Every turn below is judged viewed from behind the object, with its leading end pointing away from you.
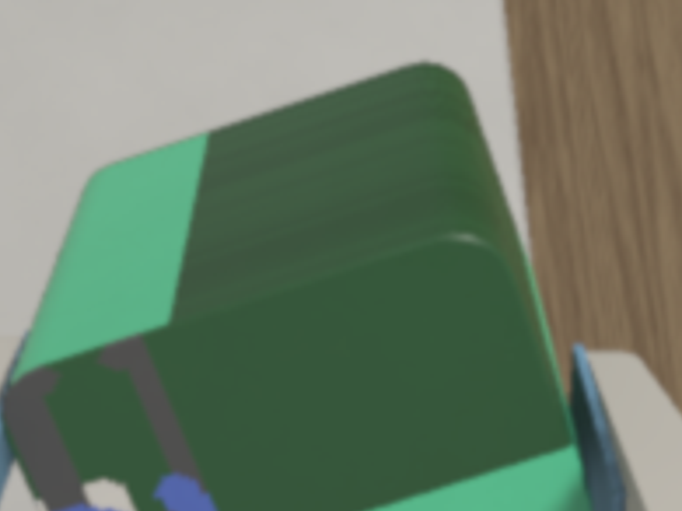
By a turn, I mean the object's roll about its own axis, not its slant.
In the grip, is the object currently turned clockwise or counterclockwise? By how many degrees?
counterclockwise, 21.5 degrees
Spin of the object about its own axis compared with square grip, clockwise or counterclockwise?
counterclockwise
